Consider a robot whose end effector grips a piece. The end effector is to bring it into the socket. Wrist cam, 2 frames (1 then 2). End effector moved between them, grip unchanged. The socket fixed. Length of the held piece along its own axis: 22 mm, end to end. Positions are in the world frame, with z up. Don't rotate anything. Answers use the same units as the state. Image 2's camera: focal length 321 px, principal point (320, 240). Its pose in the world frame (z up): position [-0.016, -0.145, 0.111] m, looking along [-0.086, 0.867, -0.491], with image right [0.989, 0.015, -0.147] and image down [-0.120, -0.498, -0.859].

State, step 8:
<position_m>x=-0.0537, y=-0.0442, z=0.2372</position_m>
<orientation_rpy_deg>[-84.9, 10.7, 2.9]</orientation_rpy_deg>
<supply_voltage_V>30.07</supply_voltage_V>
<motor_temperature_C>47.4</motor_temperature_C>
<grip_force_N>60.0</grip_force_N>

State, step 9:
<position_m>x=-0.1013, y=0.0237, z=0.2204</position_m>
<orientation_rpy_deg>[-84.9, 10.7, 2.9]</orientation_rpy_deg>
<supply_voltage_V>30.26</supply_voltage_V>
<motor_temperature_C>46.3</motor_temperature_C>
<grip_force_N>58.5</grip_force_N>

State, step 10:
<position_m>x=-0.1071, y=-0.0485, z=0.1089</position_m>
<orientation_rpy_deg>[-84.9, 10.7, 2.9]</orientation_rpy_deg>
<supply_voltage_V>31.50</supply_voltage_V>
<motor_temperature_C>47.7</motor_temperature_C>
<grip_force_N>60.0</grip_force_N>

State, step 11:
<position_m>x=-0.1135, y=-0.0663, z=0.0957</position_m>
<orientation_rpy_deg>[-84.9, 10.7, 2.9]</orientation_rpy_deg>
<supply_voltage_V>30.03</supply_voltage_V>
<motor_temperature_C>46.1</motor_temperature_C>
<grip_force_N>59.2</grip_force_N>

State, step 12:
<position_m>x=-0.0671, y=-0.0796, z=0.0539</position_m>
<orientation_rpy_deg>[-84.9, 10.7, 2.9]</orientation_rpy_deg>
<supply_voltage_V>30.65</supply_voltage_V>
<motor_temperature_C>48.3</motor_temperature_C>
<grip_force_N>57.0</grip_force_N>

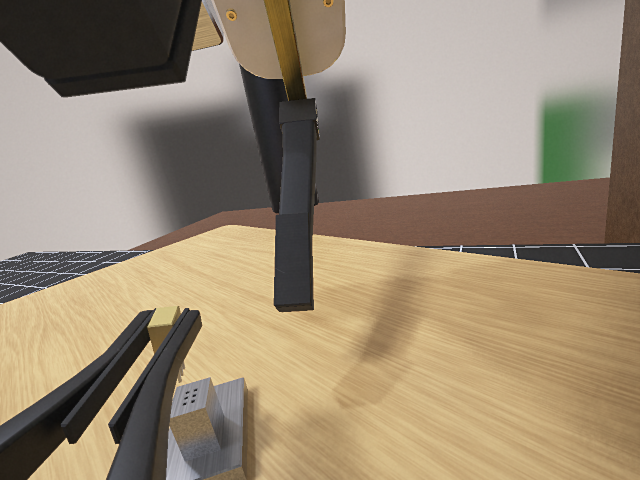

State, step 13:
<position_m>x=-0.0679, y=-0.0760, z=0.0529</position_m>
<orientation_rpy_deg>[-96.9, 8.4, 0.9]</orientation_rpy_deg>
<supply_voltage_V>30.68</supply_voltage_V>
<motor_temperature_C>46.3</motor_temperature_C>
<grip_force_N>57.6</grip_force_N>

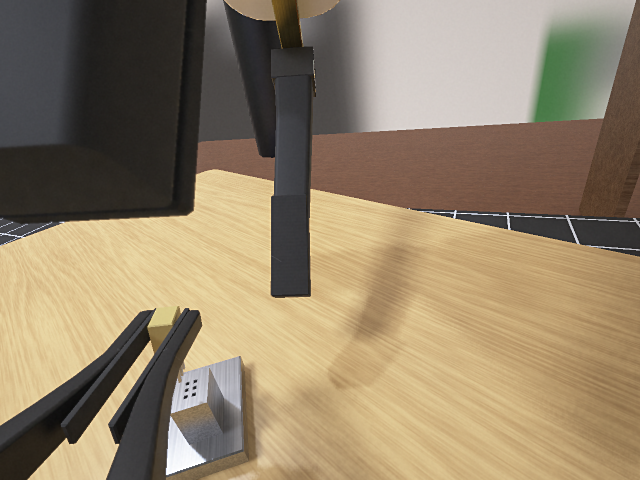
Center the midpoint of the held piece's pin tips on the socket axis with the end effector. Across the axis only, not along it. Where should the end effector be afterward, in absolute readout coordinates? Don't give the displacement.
x=-0.0693, y=-0.0723, z=0.0529
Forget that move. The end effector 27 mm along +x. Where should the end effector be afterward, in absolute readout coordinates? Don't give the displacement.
x=-0.0409, y=-0.0760, z=0.0529
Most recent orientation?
[-96.9, 8.4, 0.9]
